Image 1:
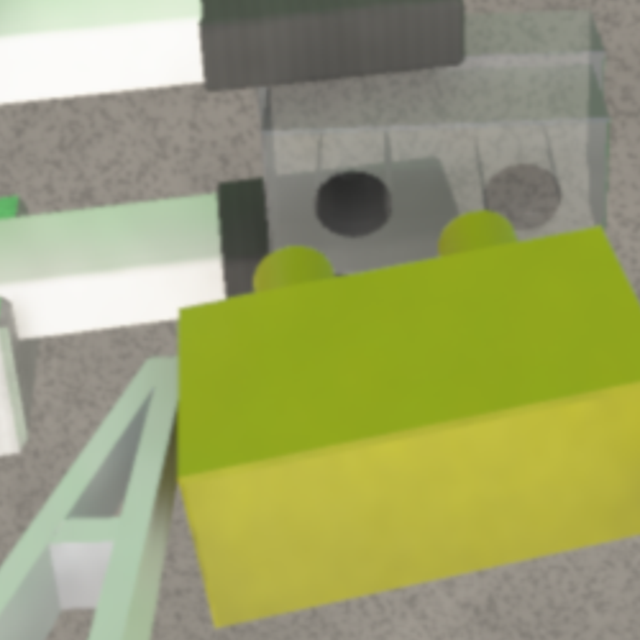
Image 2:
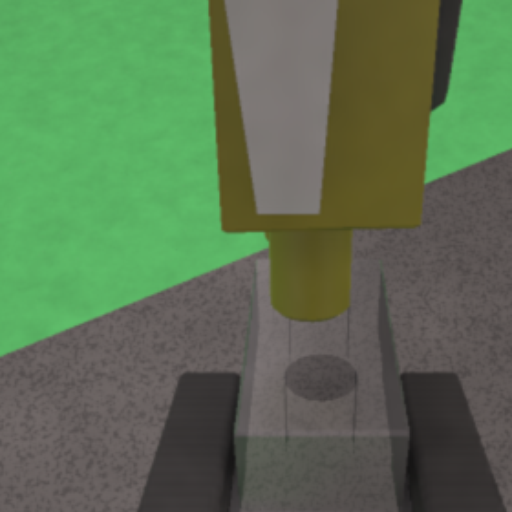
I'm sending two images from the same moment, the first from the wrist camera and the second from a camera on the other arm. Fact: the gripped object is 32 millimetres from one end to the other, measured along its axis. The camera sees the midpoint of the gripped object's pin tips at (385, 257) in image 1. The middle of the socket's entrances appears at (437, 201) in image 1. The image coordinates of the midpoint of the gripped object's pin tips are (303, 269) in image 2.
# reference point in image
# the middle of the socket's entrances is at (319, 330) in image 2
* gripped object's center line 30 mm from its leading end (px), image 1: (437, 484)
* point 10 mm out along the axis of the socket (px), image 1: (442, 256)
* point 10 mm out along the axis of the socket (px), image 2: (320, 263)
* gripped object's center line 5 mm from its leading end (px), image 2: (303, 227)
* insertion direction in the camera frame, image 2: [0.00, 0.81, 0.58]
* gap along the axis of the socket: 12.6 mm
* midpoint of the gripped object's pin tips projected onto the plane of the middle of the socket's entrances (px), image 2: (303, 358)
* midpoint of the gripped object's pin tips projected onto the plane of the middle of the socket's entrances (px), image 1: (383, 187)

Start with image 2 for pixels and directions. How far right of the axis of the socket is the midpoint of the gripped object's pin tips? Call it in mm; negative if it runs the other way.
-2.0

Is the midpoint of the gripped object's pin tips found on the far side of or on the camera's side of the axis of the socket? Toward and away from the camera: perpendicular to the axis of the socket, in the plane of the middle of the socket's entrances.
camera's side

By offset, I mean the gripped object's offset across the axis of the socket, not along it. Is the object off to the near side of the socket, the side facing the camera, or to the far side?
near

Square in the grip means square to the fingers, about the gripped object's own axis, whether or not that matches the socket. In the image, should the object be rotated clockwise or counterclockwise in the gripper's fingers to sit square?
clockwise

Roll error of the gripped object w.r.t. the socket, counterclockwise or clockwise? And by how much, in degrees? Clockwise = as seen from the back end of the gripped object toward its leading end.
counterclockwise, 5 degrees

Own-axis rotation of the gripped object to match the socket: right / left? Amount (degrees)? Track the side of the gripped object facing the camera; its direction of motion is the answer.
left, 5 degrees

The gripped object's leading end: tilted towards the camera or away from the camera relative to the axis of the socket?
towards

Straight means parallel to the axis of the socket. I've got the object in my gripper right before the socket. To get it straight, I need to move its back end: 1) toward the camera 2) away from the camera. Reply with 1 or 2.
1

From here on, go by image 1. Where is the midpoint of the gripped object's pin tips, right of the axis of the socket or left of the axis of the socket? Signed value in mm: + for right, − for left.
-5.8

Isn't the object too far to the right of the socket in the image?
No
